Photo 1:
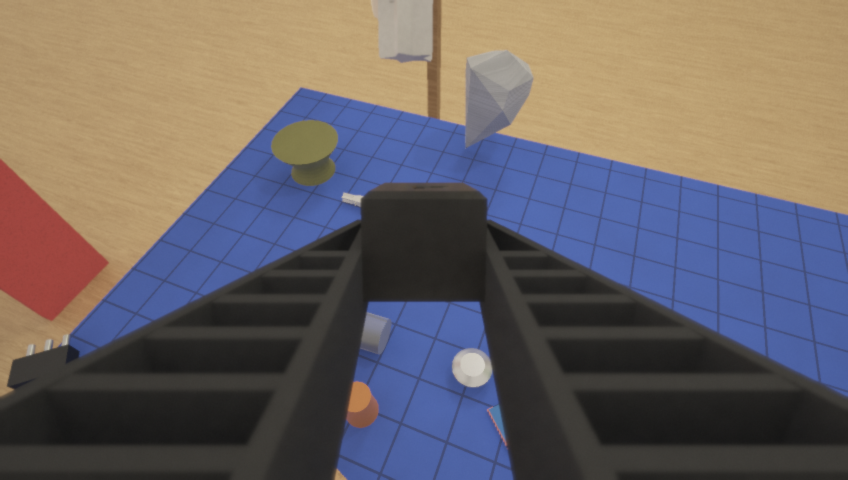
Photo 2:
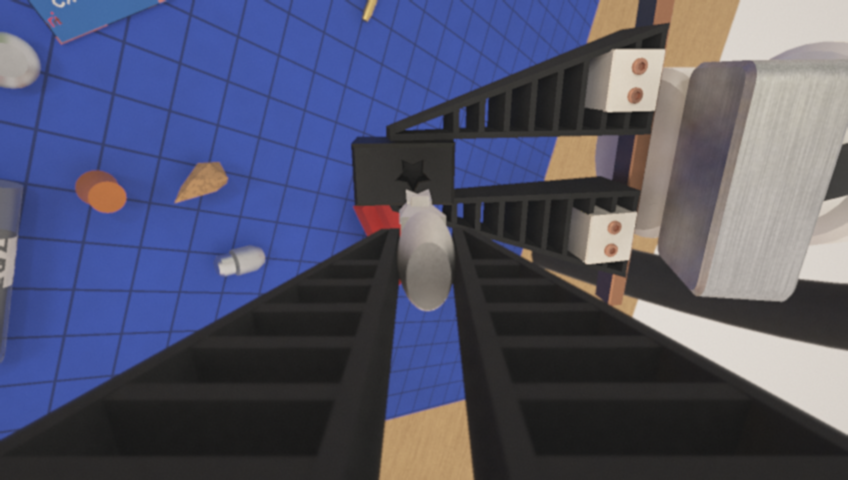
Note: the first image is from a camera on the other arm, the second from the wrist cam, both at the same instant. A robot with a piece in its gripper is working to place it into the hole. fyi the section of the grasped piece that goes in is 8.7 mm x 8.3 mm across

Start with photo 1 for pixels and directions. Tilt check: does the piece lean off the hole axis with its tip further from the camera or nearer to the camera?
further

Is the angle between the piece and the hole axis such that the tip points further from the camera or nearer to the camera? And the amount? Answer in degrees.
2° further

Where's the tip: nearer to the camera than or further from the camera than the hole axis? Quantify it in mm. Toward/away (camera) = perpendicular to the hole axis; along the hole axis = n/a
1 mm nearer

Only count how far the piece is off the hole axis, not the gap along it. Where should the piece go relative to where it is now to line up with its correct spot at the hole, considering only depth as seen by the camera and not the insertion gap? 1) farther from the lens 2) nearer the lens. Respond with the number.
1

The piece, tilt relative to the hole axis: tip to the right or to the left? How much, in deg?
0°

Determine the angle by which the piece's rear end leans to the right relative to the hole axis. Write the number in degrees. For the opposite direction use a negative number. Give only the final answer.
0
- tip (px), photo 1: (408,58)
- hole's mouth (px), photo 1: (425,186)
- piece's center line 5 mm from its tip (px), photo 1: (408,23)
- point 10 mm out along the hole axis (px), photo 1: (425,124)
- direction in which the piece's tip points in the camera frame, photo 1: [0.00, 0.98, 0.21]
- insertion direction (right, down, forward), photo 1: [0.00, 0.98, 0.17]
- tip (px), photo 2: (417,203)
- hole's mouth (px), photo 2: (412,175)
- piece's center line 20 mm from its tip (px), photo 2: (421,231)
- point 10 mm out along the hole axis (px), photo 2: (412,183)
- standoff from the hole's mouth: 20 mm
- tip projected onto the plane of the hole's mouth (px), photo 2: (416,184)
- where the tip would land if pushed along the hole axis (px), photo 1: (409,187)

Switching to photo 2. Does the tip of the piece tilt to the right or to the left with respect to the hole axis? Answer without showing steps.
left

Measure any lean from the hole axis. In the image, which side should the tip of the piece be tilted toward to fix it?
Right
